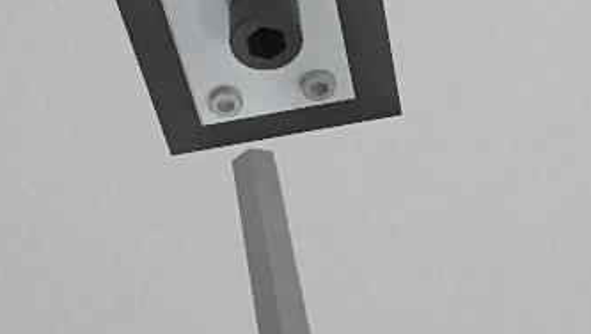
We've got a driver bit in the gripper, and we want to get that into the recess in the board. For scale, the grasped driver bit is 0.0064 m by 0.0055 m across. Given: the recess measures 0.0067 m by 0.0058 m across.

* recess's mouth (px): (266, 43)
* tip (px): (254, 161)
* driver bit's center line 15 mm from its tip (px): (270, 254)
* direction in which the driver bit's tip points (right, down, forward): [-0.13, -0.61, 0.78]
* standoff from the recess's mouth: 25.2 mm
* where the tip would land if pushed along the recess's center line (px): (248, 44)
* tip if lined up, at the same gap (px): (274, 160)
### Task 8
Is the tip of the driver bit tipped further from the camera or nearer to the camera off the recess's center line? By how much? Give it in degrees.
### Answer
3 degrees nearer
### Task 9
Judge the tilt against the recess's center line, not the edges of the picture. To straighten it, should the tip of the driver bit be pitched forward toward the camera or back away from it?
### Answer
The tip should be pitched back away from the camera.
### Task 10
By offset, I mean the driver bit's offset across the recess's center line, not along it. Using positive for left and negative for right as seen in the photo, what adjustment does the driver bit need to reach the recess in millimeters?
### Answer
-2.7 mm
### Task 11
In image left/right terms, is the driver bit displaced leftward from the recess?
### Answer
Yes
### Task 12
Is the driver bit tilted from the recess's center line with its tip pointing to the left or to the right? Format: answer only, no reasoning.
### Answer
left
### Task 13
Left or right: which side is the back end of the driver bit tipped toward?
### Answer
Right
